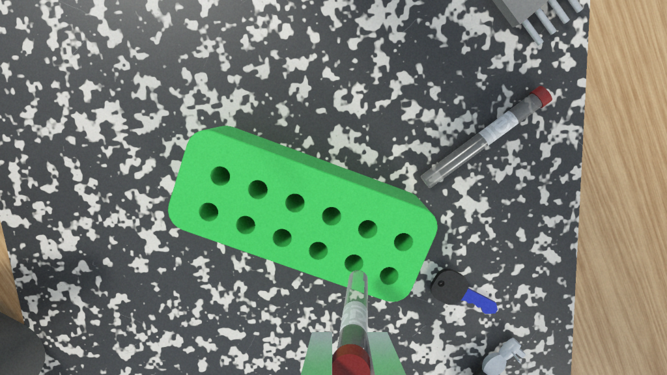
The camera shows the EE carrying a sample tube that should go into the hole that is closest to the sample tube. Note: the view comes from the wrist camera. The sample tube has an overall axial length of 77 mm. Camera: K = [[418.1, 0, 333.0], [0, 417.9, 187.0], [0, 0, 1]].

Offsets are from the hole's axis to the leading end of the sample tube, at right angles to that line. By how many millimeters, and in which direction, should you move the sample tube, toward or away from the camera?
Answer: 1.7 mm away from the camera
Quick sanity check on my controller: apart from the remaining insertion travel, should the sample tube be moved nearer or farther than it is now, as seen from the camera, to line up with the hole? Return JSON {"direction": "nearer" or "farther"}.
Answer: {"direction": "farther"}
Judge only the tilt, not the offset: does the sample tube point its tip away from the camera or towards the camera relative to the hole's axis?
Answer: Away
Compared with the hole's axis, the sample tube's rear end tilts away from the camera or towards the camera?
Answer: Towards
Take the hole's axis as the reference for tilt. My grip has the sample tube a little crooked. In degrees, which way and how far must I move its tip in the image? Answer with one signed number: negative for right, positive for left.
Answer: 4°
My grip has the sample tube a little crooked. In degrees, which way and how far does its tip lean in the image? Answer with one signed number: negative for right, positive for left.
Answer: -4°
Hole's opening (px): (353, 263)
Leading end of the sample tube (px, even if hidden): (358, 279)
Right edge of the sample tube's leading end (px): (366, 278)
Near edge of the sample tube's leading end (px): (357, 270)
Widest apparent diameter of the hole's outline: 19 px
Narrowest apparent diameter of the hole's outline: 18 px
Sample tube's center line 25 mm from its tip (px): (356, 299)
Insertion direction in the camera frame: [0.00, -0.20, 0.98]
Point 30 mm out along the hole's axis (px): (357, 290)
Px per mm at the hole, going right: 2.1
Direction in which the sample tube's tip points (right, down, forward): [0.09, -0.09, 0.99]
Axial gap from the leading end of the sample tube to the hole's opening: 22.4 mm
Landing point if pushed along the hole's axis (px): (355, 259)
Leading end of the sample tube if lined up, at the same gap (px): (356, 283)
